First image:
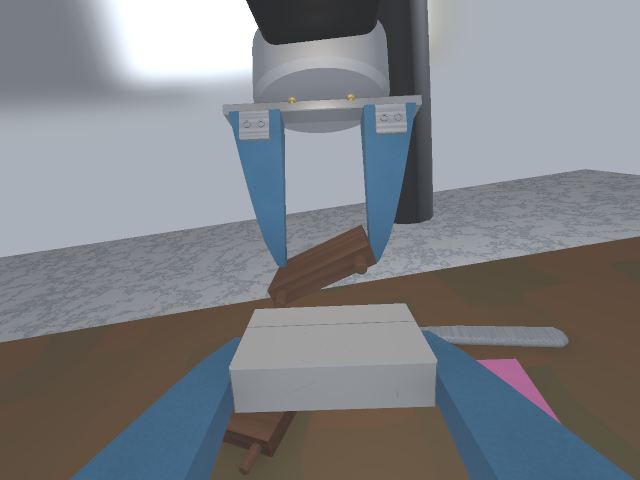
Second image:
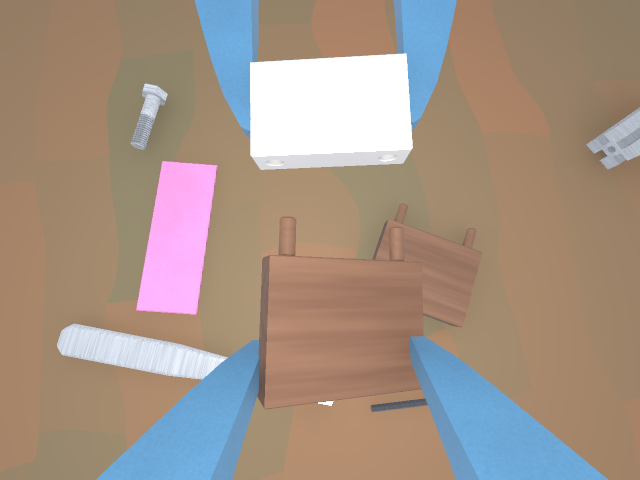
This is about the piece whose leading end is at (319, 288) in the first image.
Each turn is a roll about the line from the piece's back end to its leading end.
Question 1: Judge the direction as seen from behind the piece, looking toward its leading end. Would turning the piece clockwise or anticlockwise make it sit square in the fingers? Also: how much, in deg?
anticlockwise, 24°

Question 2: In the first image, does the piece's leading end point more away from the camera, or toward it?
toward
